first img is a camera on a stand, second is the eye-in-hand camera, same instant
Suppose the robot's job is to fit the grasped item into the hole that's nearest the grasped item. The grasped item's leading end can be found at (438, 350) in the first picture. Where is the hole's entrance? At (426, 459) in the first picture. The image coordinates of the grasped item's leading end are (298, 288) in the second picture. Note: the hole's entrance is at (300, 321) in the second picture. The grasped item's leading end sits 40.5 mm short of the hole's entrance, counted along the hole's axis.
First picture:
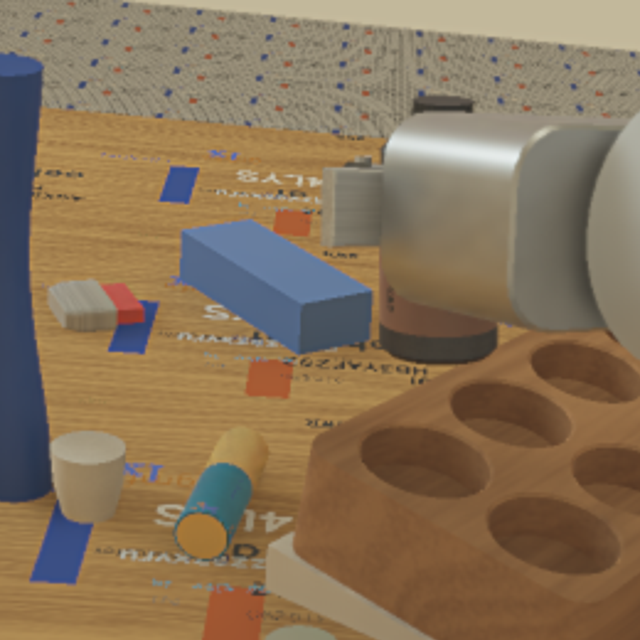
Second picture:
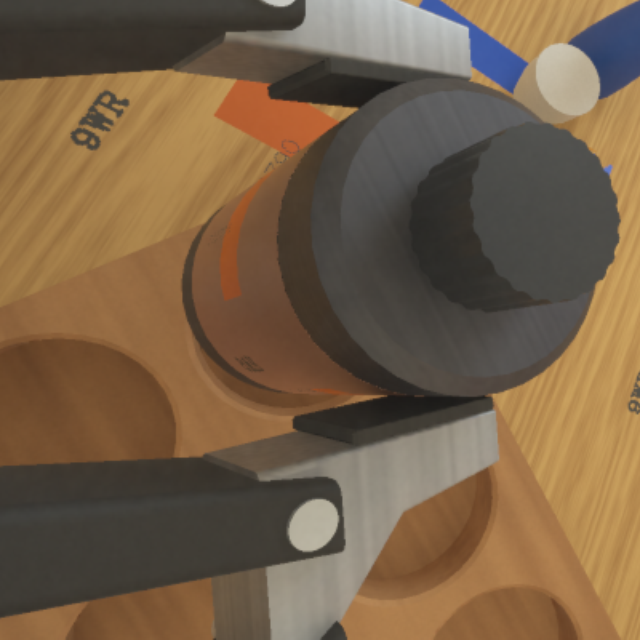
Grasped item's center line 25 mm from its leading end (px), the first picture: (440, 266)
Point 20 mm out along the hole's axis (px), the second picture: (306, 323)
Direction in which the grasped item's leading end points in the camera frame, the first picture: [-0.04, 0.91, 0.41]
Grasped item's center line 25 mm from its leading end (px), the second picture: (357, 270)
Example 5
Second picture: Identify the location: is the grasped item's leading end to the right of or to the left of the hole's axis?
Left
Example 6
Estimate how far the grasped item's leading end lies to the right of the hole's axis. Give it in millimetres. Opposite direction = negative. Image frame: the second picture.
-2.6
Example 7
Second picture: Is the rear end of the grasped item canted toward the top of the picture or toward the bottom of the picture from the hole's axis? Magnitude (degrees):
5 degrees up
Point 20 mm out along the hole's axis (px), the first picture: (439, 403)
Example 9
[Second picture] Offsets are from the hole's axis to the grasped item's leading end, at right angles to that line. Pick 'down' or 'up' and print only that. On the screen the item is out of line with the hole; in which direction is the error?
up
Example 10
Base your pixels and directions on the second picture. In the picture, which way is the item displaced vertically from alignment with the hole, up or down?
Up
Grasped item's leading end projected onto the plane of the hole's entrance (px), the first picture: (411, 464)
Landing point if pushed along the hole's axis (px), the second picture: (288, 292)
